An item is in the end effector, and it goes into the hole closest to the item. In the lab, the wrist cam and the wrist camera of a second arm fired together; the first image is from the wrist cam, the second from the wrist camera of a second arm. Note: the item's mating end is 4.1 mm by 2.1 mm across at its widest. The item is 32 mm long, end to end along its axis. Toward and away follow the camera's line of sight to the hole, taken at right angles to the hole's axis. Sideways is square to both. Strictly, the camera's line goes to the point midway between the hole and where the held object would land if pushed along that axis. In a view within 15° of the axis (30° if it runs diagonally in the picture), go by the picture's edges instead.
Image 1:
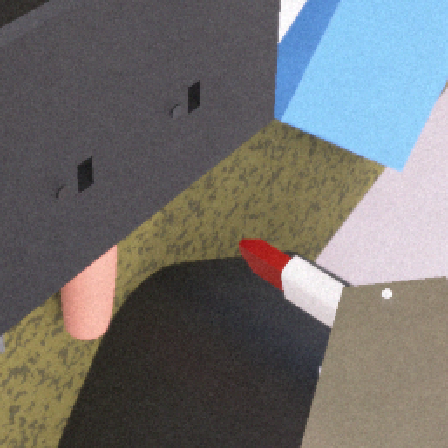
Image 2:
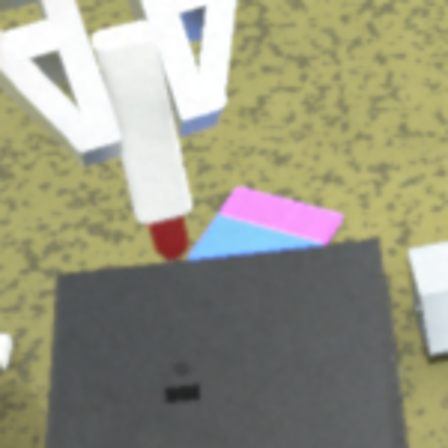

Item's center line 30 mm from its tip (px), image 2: [126, 47]
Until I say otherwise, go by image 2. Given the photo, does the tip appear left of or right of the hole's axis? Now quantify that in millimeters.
Right, 3.3 mm
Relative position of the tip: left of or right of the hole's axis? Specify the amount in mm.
Right, 3.3 mm
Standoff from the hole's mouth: 25.0 mm
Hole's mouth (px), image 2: [182, 393]
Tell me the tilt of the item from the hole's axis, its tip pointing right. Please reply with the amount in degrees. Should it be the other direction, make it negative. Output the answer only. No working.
-1
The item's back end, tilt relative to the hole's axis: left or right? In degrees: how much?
Right, 1 deg
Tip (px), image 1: [241, 245]
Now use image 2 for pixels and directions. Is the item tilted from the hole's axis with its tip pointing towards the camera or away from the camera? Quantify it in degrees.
Towards, 2 deg
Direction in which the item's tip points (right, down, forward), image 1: [-0.77, -0.38, 0.51]
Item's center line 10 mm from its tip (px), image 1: [309, 288]
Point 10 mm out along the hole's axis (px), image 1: [143, 210]
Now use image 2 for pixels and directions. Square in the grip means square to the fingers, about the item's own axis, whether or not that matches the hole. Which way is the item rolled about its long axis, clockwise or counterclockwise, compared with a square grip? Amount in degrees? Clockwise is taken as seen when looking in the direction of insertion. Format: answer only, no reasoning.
Clockwise, 4 deg
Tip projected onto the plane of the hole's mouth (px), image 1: [85, 153]
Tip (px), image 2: [174, 257]
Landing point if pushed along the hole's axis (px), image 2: [209, 392]
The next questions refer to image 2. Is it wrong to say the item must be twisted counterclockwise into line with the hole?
Yes
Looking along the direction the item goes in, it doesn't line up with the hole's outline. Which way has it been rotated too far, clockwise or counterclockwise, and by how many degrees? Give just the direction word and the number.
counterclockwise 12
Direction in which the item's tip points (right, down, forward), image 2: [0.03, 0.69, 0.72]
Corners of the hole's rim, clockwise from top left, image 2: [164, 387], [200, 383], [200, 399], [163, 403]
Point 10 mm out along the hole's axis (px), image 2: [168, 342]
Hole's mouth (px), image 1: [85, 174]
